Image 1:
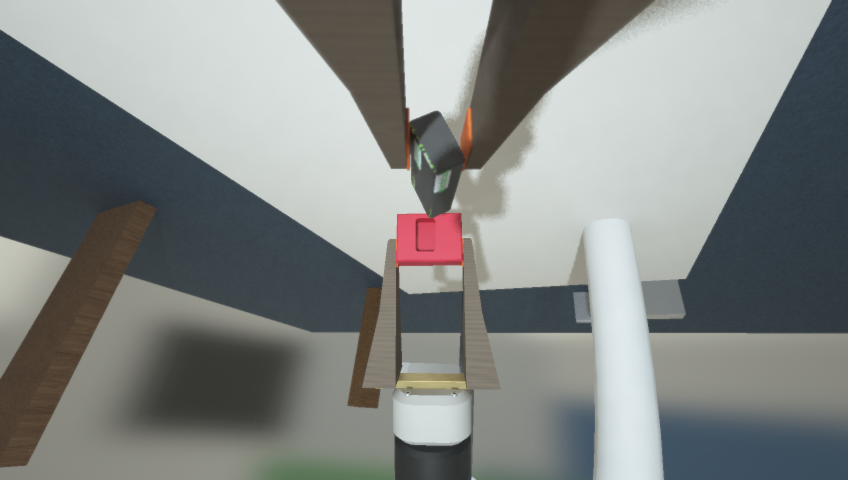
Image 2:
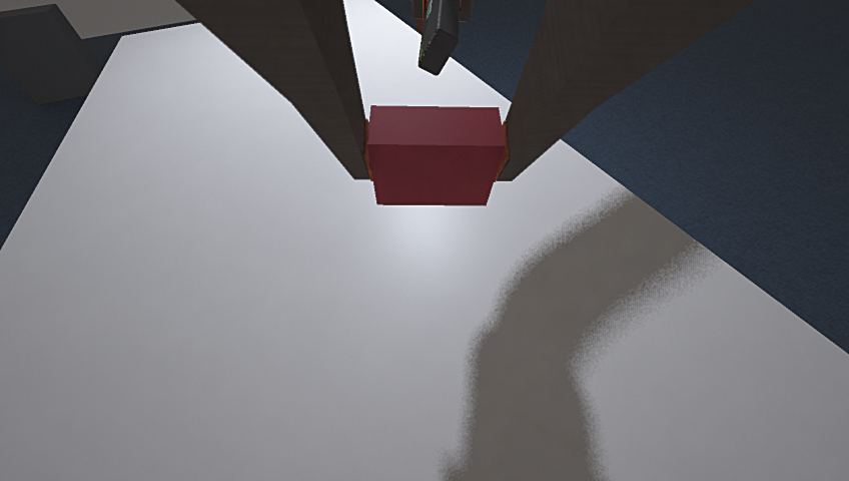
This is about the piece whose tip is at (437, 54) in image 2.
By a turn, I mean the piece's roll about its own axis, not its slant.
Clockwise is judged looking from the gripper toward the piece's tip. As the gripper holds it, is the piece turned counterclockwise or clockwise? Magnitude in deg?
Counterclockwise, 25°

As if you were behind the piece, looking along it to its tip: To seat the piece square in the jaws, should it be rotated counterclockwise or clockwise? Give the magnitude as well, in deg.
Clockwise, 25°

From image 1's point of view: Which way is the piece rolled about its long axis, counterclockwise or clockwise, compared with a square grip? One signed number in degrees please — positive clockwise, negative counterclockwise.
-25

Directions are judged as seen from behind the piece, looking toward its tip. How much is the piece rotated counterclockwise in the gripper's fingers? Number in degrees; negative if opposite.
25

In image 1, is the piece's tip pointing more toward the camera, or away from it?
Away
